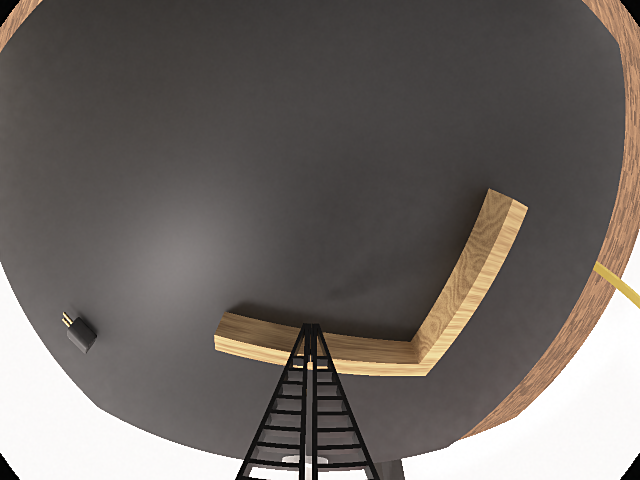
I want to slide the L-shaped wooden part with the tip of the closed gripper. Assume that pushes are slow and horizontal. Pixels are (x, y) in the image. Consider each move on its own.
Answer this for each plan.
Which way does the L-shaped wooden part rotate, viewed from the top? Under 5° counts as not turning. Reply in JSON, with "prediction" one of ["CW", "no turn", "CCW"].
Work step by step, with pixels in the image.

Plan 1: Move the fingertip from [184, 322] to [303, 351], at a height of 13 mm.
Center of mass: [391, 327]
Looking along the push, its line passes 34 mm right of the center of mass.
Pushing on the right turns it counterclockwise.
Answer: {"prediction": "CCW"}

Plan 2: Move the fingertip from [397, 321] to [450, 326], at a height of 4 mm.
Center of mass: [391, 327]
The line of the push goes through the center of mass.
That leaves almost no lever to turn it.
Answer: {"prediction": "no turn"}

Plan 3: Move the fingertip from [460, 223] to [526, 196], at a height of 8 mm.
Center of mass: [391, 327]
Looking along the push, its line passes 56 mm left of the center of mass.
Pushing on the left turns it clockwise.
Answer: {"prediction": "CW"}

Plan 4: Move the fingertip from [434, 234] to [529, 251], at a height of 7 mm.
Center of mass: [391, 327]
Looking along the push, its line passes 67 mm left of the center of mass.
Pushing on the left turns it clockwise.
Answer: {"prediction": "CW"}

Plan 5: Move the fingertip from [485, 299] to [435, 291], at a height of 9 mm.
Center of mass: [391, 327]
Looking along the push, its line passes 32 mm right of the center of mass.
Pushing on the right turns it counterclockwise.
Answer: {"prediction": "CCW"}

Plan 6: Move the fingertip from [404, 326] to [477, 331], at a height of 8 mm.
Center of mass: [391, 327]
Looking along the push, its line passes 1 mm right of the center of mass.
That leaves almost no lever to turn it.
Answer: {"prediction": "no turn"}

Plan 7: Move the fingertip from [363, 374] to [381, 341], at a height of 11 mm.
Center of mass: [391, 327]
Looking along the push, its line passes 2 mm left of the center of mass.
That leaves almost no lever to turn it.
Answer: {"prediction": "no turn"}

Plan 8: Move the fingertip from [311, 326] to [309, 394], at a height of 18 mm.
Center of mass: [391, 327]
Looking along the push, its line passes 53 mm right of the center of mass.
Pushing on the right turns it counterclockwise.
Answer: {"prediction": "CCW"}
